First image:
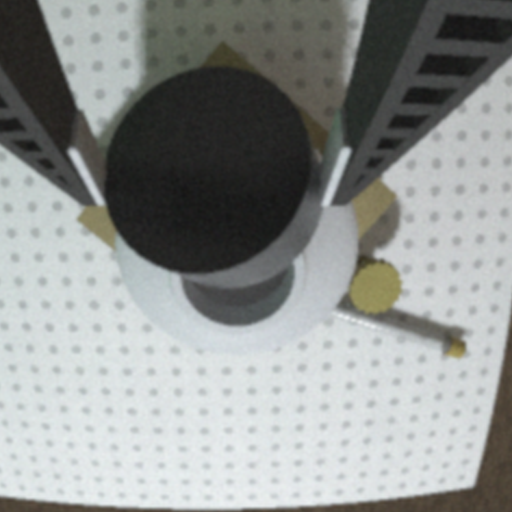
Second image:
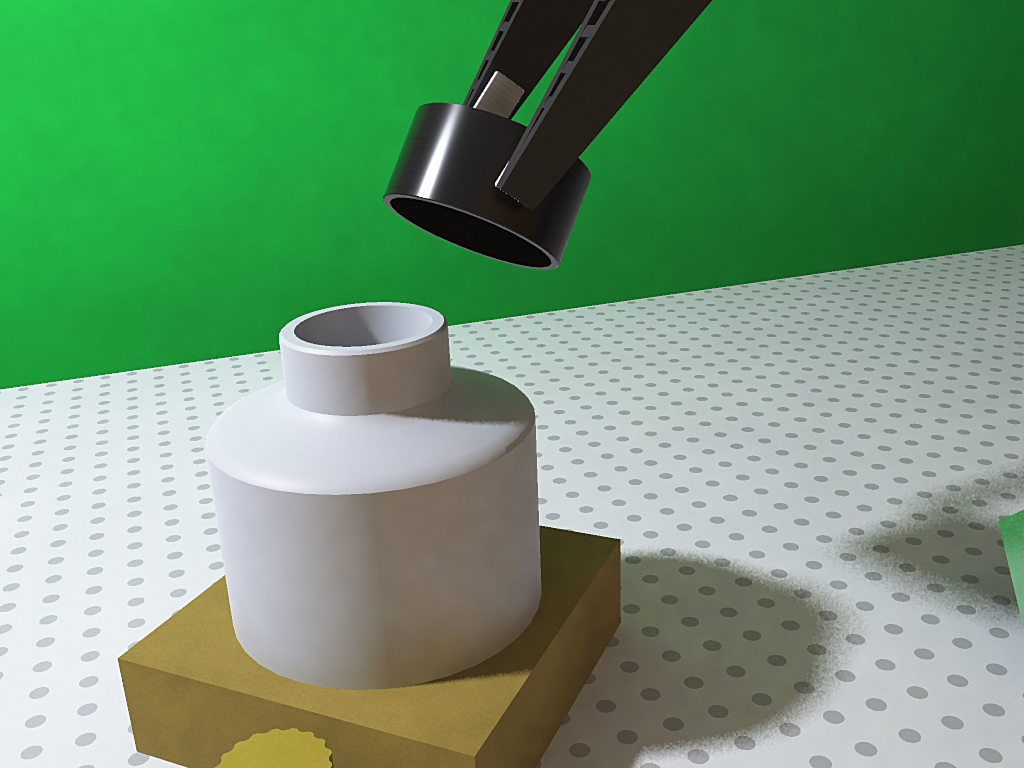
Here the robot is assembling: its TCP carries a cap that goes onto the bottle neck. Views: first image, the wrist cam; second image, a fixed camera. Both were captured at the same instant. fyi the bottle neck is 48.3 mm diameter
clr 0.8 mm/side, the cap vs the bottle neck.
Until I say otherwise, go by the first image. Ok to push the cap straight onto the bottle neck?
No. Tilt the cap's tail end 15.1° to the right and 30.0° away from the viewer, pivoting on its leading end. Shift the cap 2 mm to the right and 34 mm away from the viewer. Then push it straight on.
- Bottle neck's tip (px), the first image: (237, 275)
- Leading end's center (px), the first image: (231, 194)
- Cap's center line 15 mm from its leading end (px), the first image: (215, 179)
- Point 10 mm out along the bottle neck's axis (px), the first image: (237, 286)
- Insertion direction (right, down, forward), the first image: [0.09, -0.22, 0.97]
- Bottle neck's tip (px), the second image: (363, 324)
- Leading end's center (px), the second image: (470, 234)
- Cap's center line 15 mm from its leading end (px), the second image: (488, 186)
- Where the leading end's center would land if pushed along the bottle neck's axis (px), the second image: (474, 308)
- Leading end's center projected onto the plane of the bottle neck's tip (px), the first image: (231, 178)
